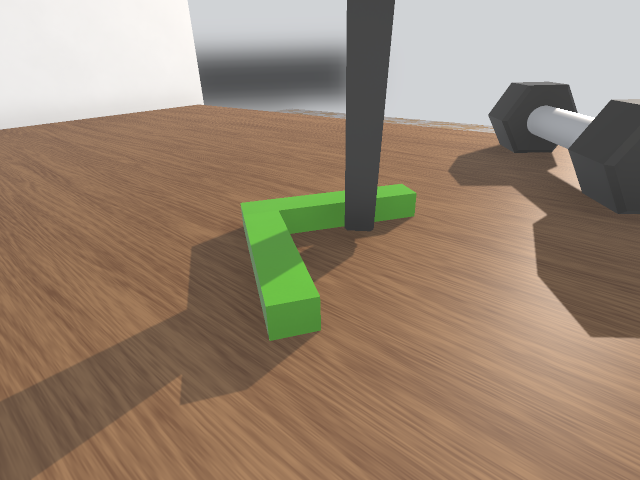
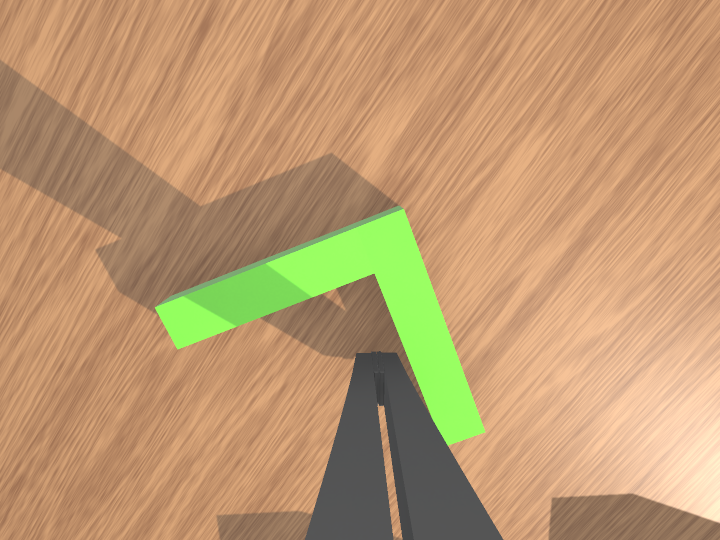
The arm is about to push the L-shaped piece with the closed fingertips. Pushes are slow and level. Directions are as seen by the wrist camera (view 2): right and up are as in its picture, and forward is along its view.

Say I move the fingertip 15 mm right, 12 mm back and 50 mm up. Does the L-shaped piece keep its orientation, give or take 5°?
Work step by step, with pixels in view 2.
The push goes from (375, 366) to (419, 235).
In view 2, it goes mostly up.
The center of mass is at (353, 310).
The push's line passes right of the center of mass.
Pushing up, right of the center of mass, turns it counterclockwise.
Answer: No.
